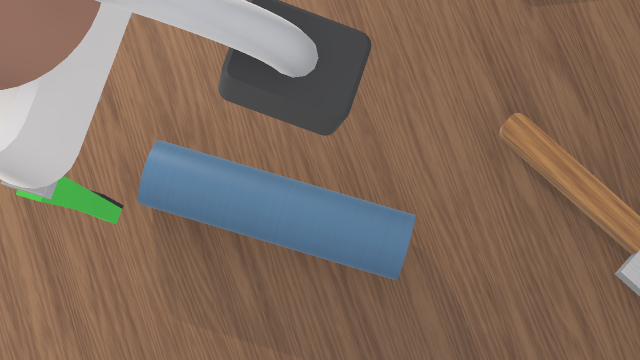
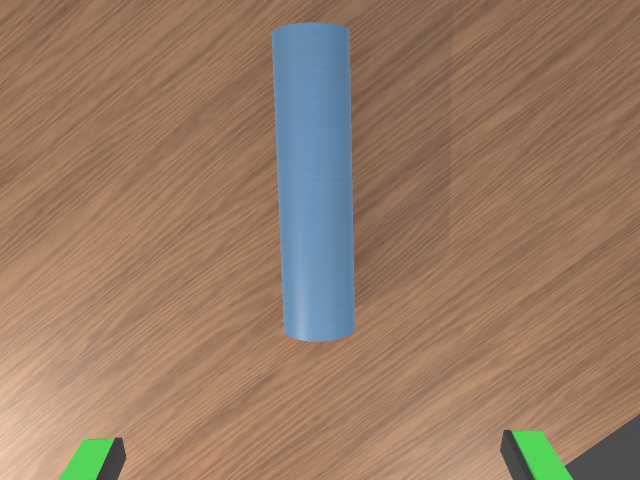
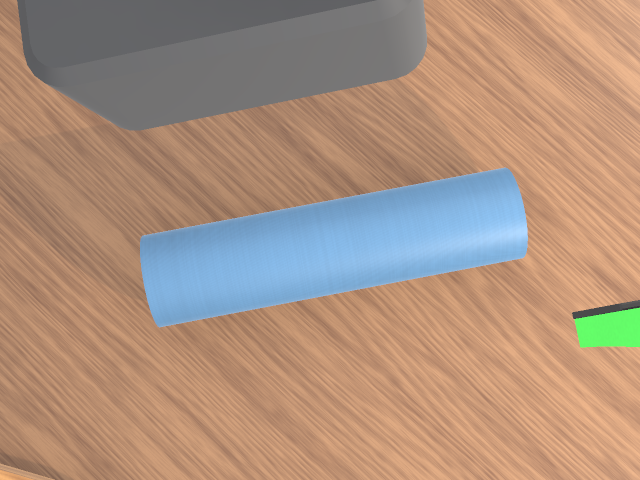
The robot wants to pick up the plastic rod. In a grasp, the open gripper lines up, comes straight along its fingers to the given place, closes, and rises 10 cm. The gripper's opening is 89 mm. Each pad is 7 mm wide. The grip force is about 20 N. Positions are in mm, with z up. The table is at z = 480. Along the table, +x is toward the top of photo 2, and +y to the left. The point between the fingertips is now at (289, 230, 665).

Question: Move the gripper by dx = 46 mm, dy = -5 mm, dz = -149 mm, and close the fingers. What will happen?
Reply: It slips out of the fingers as they lift.
